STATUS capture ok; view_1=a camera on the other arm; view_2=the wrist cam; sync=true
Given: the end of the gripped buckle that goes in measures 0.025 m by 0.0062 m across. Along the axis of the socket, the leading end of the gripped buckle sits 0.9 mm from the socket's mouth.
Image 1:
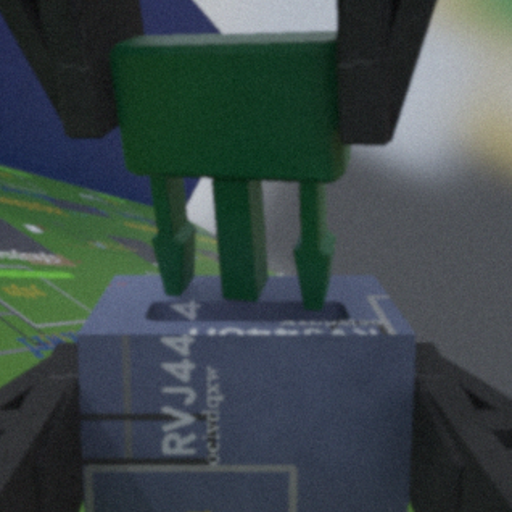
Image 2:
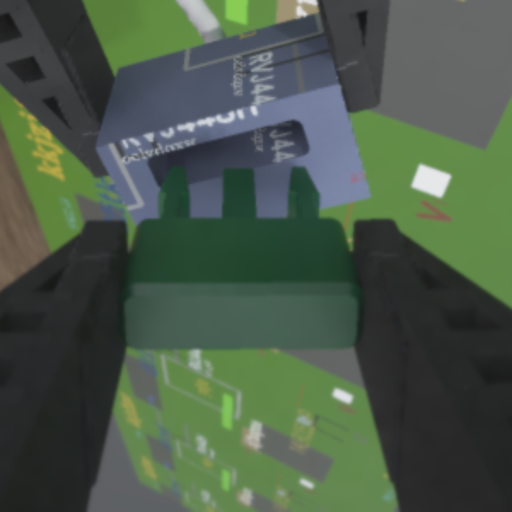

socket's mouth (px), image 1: (247, 310)
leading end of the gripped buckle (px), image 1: (246, 291)
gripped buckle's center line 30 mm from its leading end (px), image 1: (229, 80)
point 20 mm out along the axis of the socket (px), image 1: (247, 160)
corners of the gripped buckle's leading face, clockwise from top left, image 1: (180, 273), (329, 287), (321, 311), (163, 295)
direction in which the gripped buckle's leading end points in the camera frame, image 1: [0.07, 0.93, 0.36]
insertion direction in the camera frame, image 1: [0.00, 0.99, 0.15]
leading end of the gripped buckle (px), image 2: (238, 183)
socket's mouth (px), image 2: (228, 155)
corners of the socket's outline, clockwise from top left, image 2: (144, 157), (300, 117), (312, 153), (160, 191)
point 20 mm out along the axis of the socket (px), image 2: (226, 246)
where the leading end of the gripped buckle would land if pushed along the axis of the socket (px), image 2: (238, 179)
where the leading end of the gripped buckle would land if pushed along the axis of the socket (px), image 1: (246, 297)

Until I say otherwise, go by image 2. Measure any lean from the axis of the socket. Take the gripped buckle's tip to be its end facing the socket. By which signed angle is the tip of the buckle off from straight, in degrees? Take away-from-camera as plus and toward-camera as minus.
+14°

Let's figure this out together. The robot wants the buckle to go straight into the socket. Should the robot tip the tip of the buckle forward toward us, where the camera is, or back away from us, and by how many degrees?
Forward toward us, 14 degrees.

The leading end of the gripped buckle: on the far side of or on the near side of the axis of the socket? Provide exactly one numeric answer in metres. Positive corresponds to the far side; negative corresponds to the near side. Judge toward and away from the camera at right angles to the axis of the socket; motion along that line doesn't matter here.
0.005

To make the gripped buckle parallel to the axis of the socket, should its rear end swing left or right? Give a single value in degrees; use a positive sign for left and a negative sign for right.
0

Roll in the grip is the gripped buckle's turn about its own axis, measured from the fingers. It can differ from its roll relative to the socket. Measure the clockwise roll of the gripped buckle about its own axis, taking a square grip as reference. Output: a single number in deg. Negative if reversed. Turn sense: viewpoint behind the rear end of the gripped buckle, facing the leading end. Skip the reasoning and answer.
0

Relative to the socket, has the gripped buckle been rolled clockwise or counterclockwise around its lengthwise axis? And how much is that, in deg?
clockwise, 18°

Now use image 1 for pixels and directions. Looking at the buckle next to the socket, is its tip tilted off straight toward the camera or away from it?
Its tip is tilted off away from the camera.
